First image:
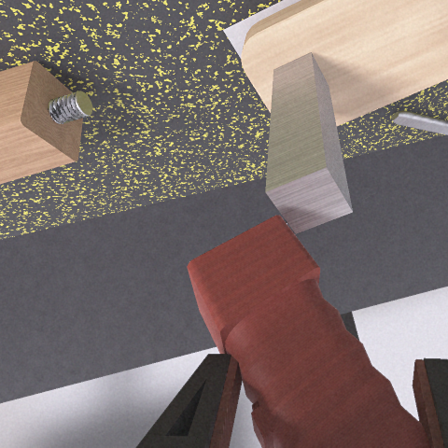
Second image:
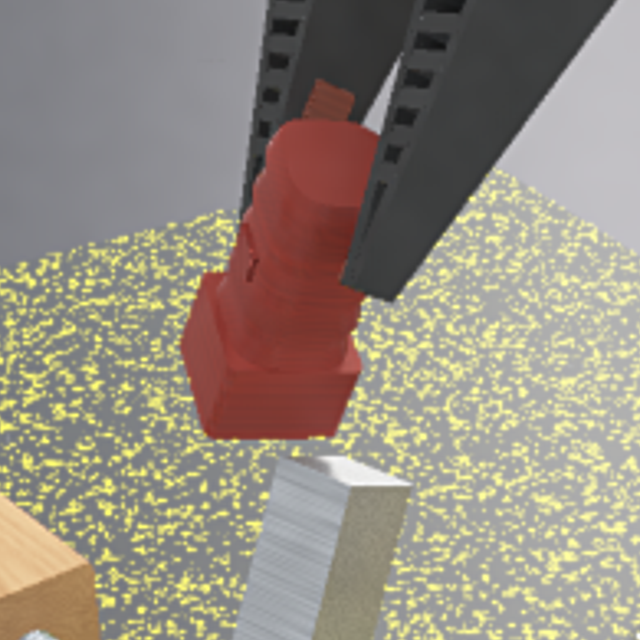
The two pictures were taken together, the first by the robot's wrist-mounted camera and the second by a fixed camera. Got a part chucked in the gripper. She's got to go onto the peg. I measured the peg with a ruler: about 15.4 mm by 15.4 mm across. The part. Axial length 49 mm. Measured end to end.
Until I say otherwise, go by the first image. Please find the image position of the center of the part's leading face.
(239, 263)
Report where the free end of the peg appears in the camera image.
(310, 202)
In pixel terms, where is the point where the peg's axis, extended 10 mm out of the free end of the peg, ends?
(312, 235)
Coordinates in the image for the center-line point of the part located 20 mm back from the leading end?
(285, 339)
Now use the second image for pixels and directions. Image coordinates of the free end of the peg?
(346, 470)
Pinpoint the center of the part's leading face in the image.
(256, 389)
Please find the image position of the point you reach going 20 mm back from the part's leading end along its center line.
(289, 301)
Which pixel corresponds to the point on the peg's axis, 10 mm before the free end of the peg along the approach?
(362, 409)
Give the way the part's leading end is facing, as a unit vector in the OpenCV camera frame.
[-0.35, 0.75, 0.56]
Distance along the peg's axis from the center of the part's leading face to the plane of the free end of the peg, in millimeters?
7 mm
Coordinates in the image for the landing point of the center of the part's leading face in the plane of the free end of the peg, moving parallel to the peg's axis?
(245, 433)
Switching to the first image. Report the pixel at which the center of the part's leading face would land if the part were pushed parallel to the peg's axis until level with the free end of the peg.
(242, 238)
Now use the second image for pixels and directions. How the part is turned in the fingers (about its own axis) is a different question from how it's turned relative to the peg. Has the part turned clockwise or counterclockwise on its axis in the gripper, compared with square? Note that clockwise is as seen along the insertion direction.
clockwise
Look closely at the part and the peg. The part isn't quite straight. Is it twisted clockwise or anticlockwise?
clockwise
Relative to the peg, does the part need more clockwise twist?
No.
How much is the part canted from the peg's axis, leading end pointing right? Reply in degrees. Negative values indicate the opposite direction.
-5.2
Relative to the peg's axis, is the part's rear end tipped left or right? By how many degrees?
5.2° right
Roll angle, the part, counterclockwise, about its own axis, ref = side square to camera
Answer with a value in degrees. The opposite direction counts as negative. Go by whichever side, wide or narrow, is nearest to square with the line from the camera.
27.2
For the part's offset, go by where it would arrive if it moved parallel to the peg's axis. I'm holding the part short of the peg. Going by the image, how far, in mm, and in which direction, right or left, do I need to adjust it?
17 mm, right
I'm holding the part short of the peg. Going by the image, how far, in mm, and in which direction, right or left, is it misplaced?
17 mm, left
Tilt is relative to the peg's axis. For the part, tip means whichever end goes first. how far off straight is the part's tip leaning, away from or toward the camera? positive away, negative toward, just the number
+33.2°
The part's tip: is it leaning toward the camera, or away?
away
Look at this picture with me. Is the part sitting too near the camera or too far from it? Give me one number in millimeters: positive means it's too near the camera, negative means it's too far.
-10 mm
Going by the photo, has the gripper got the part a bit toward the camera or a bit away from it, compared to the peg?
A bit away from the camera, 10 mm.
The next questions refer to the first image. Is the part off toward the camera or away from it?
away
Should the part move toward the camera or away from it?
toward
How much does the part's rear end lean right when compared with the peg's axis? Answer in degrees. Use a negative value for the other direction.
32.7
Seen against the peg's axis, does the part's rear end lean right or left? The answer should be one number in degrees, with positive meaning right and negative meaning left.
32.7
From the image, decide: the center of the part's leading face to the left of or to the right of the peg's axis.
left
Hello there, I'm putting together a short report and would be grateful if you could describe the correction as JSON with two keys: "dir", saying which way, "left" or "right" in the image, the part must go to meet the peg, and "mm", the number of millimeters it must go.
{"dir": "right", "mm": 16}
